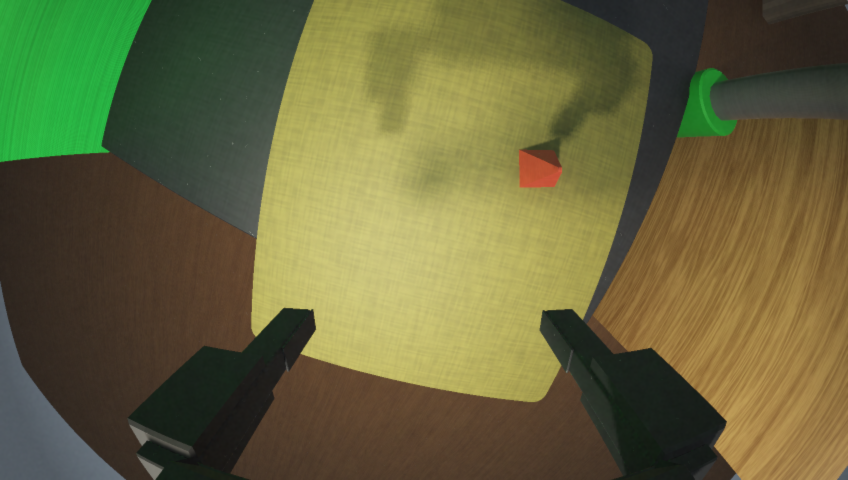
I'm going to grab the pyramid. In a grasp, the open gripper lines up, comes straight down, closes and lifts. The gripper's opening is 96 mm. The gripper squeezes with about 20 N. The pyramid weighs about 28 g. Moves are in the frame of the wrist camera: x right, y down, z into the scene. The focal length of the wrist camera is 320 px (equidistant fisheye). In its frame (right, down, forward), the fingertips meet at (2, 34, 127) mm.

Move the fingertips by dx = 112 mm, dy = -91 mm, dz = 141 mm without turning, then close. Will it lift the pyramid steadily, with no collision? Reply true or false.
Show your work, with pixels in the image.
Open fingertips: (499, 174) and (595, 179)
Their height above the table: 36 mm
Way in: clear.
The fingers overlap it by 23 mm from their tips.
Width at the pads: 16 mm
Once gripped, the pads press on it about 15° from head-on.
Weight: about 28 g
Center of mass: (542, 168), 5 mm horizontally from the middle of where it's gripped
The pads can hold that.
Answer: true

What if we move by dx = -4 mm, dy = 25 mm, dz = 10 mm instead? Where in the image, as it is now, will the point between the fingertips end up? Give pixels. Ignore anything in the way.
(417, 369)

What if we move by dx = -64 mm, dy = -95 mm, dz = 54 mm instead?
(320, 140)

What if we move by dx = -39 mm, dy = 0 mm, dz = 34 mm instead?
(351, 306)

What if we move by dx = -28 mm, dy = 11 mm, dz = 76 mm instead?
(382, 308)
